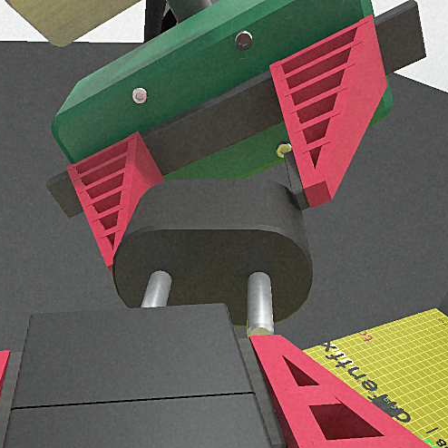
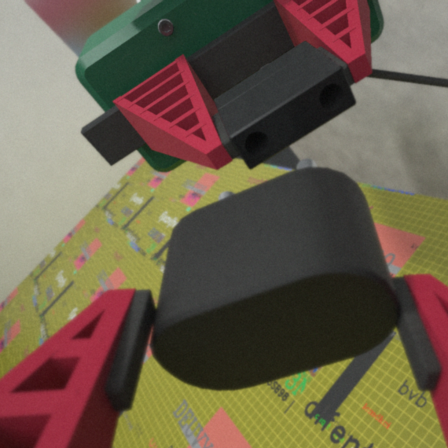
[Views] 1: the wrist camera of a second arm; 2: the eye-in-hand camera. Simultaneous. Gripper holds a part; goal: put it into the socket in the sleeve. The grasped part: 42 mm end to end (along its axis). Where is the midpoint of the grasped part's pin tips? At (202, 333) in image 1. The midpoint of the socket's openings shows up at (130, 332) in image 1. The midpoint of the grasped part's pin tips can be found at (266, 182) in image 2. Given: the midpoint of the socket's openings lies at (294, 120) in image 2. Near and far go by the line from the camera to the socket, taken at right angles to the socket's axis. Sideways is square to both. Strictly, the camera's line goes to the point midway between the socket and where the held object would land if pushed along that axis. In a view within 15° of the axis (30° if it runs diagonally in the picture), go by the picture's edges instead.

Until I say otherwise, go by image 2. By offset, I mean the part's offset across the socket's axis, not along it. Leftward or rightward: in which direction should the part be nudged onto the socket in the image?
Rightward
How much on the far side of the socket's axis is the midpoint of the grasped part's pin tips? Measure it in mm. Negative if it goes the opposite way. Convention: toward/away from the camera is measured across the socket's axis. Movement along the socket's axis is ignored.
5.7
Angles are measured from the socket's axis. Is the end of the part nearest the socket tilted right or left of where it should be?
right
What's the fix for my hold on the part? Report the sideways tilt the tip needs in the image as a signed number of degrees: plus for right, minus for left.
-13°
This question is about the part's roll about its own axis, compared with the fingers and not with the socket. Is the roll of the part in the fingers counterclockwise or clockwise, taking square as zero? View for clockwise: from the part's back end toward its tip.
Counterclockwise
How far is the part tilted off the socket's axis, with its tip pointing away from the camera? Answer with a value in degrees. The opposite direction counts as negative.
-1
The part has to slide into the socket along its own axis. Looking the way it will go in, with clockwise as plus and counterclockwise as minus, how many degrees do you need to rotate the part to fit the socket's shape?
-3°
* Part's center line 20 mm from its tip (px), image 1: (210, 273)
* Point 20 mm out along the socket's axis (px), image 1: (126, 264)
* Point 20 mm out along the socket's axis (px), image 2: (322, 157)
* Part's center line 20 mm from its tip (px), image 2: (269, 242)
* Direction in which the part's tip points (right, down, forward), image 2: [-0.08, -0.72, 0.69]
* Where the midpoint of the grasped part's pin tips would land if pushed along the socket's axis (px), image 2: (260, 170)
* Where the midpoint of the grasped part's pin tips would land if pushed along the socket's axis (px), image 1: (208, 357)
